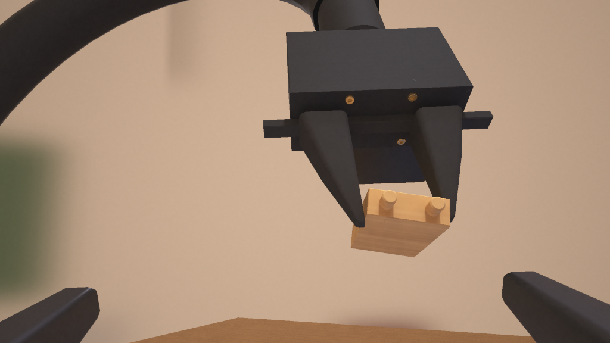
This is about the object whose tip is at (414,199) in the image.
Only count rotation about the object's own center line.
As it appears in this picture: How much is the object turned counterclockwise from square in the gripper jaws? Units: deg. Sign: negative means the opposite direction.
-12
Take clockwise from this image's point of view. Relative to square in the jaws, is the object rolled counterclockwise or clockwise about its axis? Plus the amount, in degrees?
Clockwise, 12 degrees
